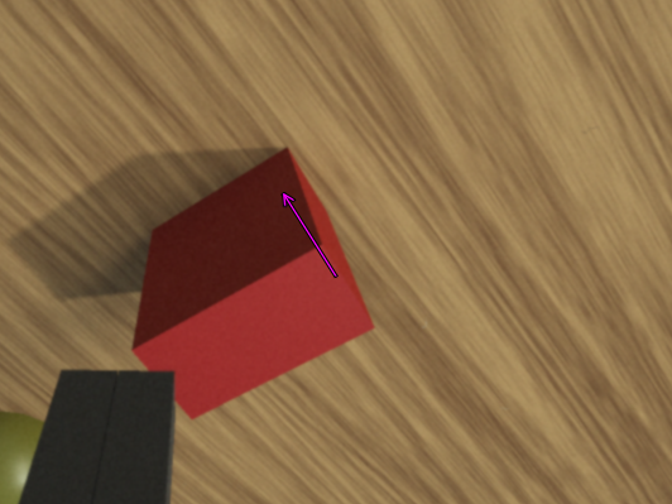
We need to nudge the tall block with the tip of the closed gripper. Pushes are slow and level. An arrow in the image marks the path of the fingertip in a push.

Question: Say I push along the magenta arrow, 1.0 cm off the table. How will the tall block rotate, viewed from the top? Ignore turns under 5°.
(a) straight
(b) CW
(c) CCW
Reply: c
